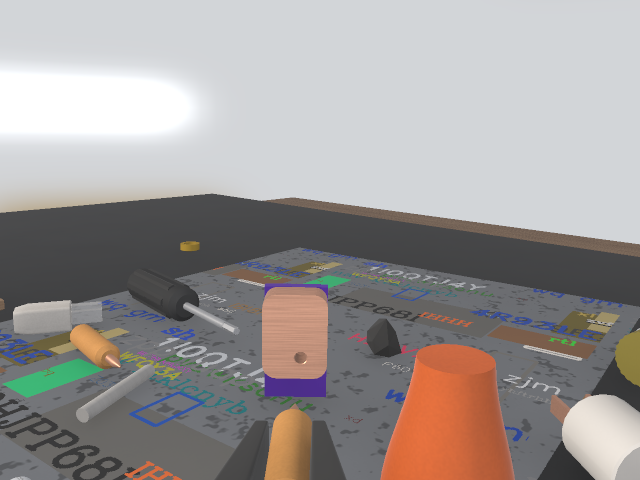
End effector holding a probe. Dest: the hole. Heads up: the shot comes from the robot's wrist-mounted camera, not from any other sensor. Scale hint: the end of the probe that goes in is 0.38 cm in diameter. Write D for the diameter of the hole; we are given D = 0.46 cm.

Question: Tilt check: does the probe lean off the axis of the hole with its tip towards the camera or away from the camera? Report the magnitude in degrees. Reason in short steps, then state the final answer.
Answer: Tip at (295, 404)
30 mm back along its center line: (290, 457)
If it were straight, that would be at (290, 459)
The difference has a component of 1.9 px towards the camera
At about 3.54 px/mm, that's 1.9 / 3.54 = 0.5 mm
Its rear end leans asin(0.5 / 30) = 1° that way, so its tip points away from the camera
=> Away, 1 deg
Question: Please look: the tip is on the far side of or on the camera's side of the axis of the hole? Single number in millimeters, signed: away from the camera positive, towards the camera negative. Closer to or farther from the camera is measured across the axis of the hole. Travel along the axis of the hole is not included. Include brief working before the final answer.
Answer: Tip at (295, 404), hole at (300, 358)
Gap along the axis ≈ 41.9 mm
Pushed straight in, it lands at (299, 352)
Its miss has a component of 6.1 px towards the camera
Scale that way ≈ 2.49 px/mm
Offset = 6.1 / 2.49 = 2.4 mm
=> -2.4
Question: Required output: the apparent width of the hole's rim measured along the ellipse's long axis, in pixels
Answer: 12 px
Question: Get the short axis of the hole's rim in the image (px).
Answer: 11 px
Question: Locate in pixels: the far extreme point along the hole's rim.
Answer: (300, 363)
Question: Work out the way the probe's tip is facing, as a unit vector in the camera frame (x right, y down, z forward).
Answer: [0.00, -0.18, 0.98]
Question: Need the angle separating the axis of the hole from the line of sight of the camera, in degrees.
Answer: 23 deg
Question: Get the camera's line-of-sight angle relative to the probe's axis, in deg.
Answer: 26 deg
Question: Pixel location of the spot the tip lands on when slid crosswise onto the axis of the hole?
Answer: (296, 411)
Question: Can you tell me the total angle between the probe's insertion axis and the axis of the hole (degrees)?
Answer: 1 deg
